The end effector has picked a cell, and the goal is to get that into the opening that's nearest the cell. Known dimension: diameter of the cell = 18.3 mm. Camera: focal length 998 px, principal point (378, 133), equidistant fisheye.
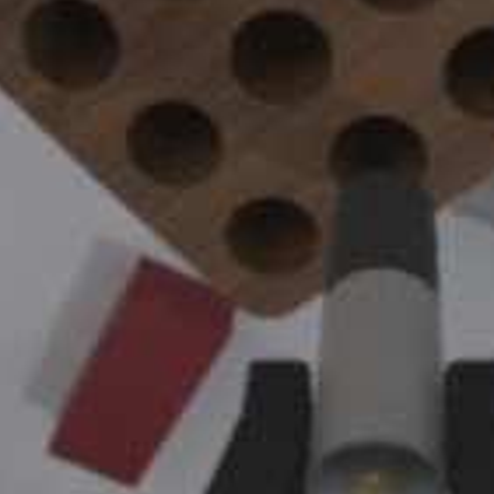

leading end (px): (384, 212)
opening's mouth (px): (378, 159)
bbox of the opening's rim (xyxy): [328, 114, 427, 201]
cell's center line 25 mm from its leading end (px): (382, 297)
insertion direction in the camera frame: [-0.03, -0.47, 0.88]
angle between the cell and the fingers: 2°
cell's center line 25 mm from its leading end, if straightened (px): (390, 297)
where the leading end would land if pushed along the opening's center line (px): (382, 169)
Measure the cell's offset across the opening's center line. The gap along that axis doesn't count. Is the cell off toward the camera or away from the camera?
away from the camera
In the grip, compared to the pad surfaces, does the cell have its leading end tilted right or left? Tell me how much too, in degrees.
1° right
